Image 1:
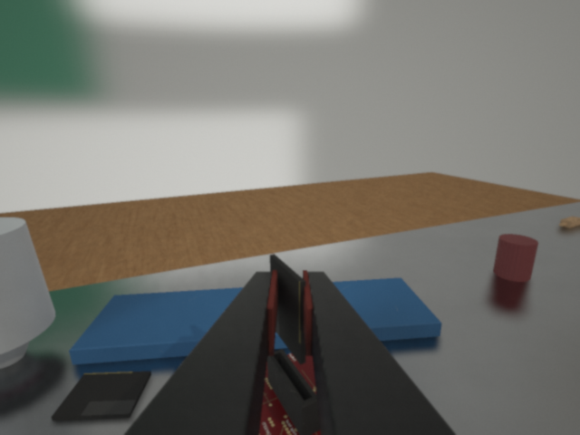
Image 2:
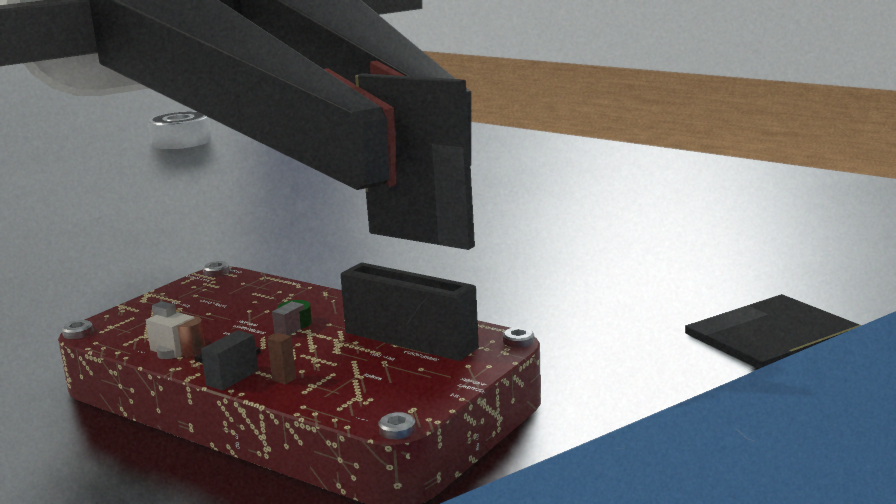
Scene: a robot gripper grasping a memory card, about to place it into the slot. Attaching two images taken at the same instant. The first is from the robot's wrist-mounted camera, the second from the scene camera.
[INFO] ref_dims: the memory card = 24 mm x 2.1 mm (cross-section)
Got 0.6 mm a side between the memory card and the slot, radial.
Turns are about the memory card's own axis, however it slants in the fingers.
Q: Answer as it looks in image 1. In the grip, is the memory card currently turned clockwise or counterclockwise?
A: Counterclockwise
